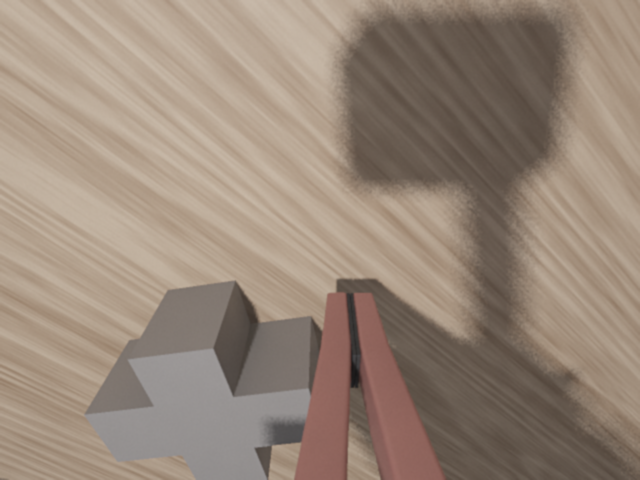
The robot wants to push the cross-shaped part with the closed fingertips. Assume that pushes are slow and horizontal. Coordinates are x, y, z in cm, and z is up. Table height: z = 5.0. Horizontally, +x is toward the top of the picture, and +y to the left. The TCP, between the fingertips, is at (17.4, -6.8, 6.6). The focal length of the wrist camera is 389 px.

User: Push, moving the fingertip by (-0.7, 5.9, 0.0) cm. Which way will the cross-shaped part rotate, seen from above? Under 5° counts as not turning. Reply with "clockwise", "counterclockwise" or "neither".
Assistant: counterclockwise

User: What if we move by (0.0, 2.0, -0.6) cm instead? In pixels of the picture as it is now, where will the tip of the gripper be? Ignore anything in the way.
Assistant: (291, 297)

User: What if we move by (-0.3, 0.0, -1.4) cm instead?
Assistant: (346, 291)

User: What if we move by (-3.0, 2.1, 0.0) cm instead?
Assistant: (289, 371)

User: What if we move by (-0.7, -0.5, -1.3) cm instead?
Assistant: (360, 300)

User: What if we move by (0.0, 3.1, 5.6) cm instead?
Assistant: (218, 476)
